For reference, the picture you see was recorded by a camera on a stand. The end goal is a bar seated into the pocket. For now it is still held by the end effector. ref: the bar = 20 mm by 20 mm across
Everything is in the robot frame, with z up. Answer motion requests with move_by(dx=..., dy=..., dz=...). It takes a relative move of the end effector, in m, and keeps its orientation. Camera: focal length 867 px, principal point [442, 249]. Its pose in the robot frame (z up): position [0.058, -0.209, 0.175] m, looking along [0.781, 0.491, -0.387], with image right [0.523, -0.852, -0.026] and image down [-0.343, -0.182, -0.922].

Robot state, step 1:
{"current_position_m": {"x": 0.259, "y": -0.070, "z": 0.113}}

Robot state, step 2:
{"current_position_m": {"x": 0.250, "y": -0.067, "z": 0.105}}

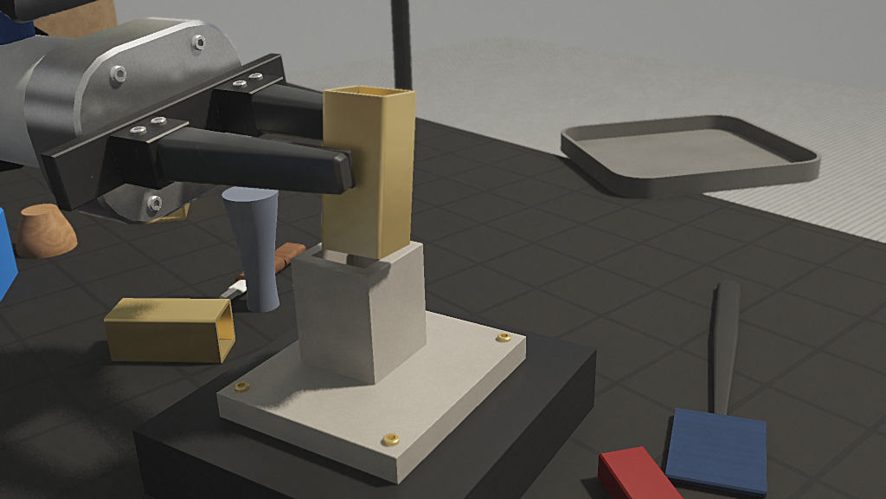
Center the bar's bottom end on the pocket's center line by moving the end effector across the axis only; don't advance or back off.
move_by(dx=0.011, dy=0.012, dz=0.000)
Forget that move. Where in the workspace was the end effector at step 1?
{"x": 0.259, "y": -0.070, "z": 0.113}
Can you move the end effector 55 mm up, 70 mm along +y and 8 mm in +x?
move_by(dx=0.008, dy=0.070, dz=0.055)
